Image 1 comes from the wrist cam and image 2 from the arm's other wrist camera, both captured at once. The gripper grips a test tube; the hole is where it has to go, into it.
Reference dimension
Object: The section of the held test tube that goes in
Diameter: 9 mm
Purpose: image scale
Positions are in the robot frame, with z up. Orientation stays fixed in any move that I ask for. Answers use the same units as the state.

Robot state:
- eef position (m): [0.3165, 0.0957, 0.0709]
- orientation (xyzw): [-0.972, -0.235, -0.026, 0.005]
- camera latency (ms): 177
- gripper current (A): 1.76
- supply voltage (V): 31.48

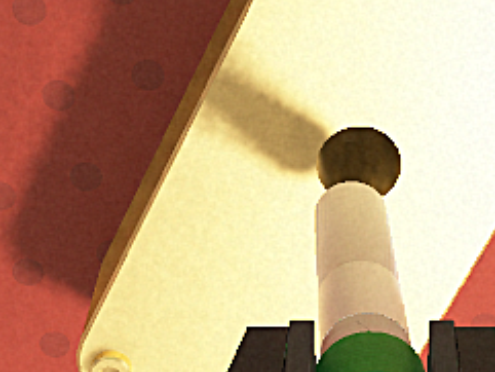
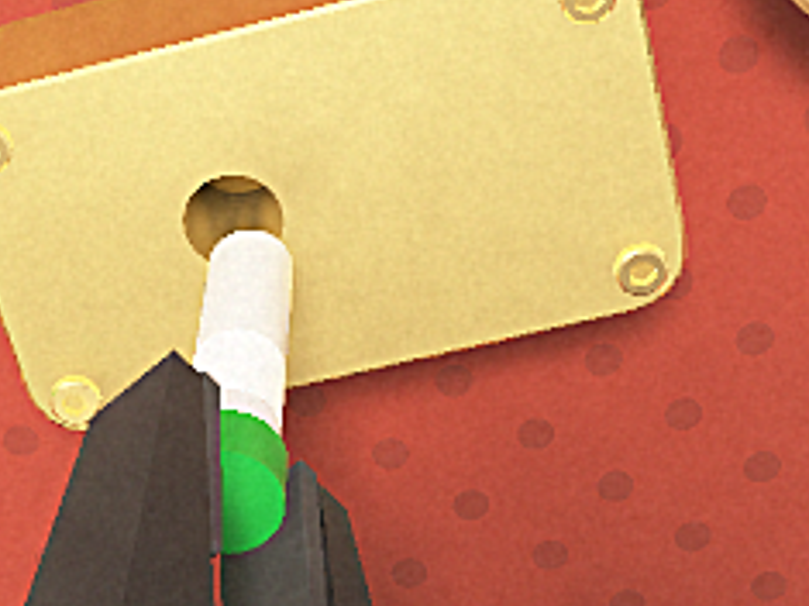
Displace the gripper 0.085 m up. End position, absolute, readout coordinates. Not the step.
[0.3165, 0.0957, 0.1559]
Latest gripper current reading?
1.76 A
